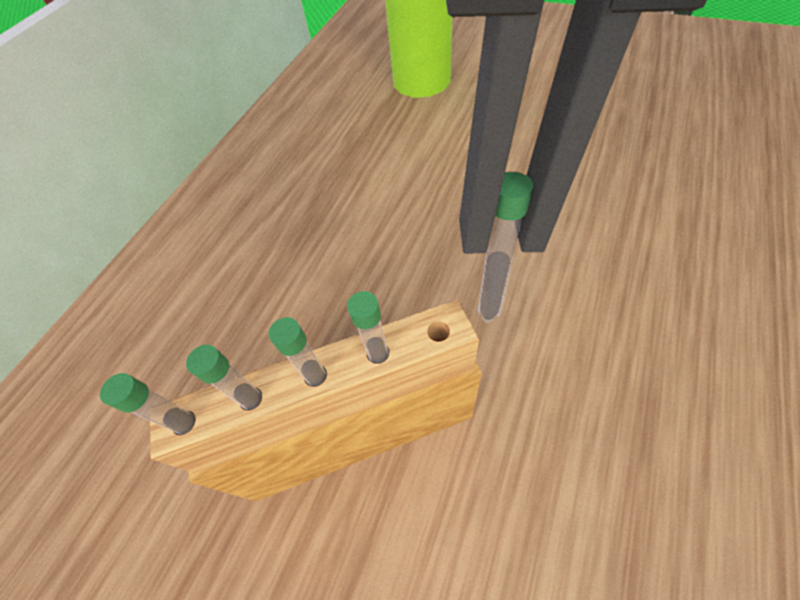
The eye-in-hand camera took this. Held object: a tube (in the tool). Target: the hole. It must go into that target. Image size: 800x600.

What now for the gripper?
Swing the tube's top 2 degrees closer to the camera, pivoting on its tip. Shift the tube 2.33 cm left and 0.56 cm closer to the camera. Then slide it straight in.
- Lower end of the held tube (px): (487, 320)
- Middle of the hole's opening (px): (438, 331)
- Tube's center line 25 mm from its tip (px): (492, 291)
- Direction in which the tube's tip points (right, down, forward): [0.07, 0.55, 0.83]
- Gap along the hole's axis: 0.61 cm
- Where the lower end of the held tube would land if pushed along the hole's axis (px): (486, 326)
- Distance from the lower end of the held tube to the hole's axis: 2.40 cm
